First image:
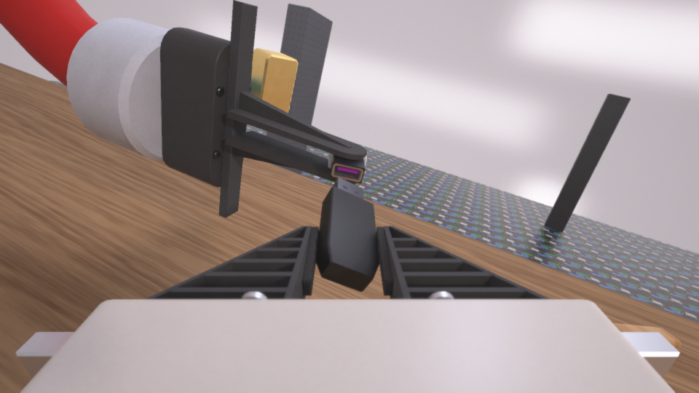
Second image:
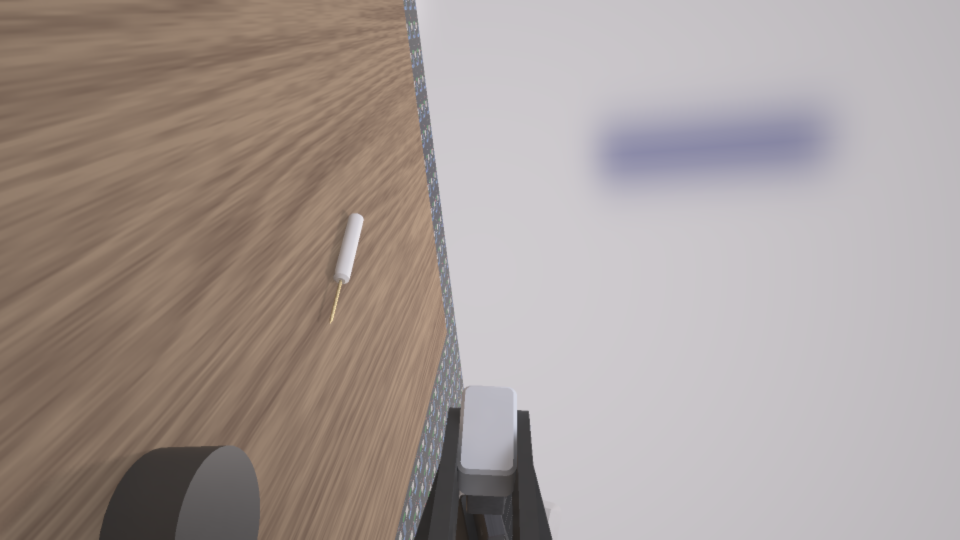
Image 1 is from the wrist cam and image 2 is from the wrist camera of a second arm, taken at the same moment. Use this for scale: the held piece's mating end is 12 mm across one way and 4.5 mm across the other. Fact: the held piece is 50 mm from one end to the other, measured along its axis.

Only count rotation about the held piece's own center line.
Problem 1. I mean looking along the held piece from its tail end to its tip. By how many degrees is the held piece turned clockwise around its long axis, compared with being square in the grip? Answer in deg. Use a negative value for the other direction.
+28
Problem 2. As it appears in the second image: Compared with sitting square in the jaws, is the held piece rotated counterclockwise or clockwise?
counterclockwise
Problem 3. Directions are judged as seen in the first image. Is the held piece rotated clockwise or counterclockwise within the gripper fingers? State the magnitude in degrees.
clockwise, 28 degrees
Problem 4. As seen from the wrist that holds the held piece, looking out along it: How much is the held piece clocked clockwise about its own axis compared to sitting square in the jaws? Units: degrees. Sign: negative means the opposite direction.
+28
